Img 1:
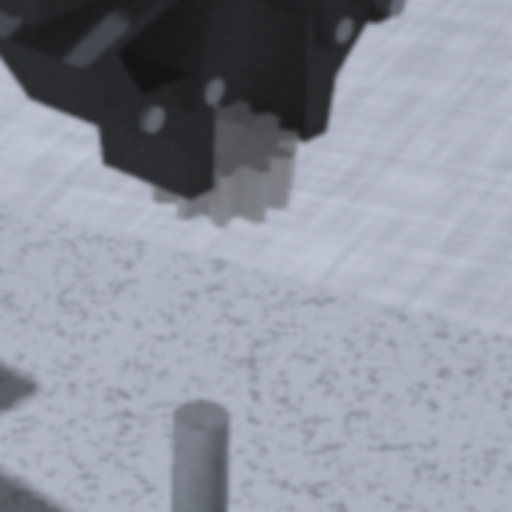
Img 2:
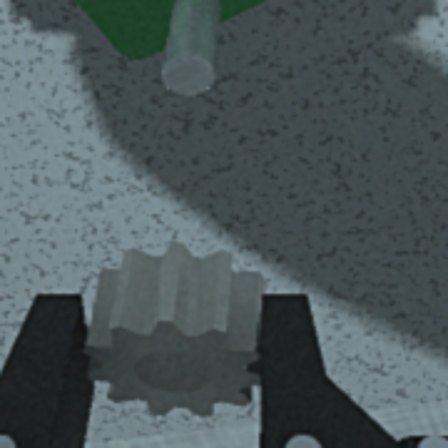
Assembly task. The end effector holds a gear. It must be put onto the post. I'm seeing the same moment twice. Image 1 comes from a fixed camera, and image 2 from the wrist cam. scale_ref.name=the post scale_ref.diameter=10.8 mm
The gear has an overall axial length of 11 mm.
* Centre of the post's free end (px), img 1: (201,412)
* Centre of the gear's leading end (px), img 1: (219,187)
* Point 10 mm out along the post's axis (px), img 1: (202,366)
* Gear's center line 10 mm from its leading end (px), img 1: (224,140)
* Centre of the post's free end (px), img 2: (188,77)
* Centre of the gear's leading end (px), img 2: (184,293)
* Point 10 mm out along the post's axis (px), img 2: (183,114)
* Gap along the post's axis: 46 mm
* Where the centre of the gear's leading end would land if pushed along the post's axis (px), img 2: (205,78)
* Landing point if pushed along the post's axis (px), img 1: (215,405)
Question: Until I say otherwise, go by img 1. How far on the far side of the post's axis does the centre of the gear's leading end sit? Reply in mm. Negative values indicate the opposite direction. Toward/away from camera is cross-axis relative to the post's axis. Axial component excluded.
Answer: 3
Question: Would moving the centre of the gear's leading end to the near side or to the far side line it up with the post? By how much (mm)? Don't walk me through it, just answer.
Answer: Near side, 3 mm
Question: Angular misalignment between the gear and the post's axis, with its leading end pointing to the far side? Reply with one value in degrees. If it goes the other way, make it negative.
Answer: 6.3
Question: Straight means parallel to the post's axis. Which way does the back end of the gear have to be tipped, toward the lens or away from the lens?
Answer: Away from the lens
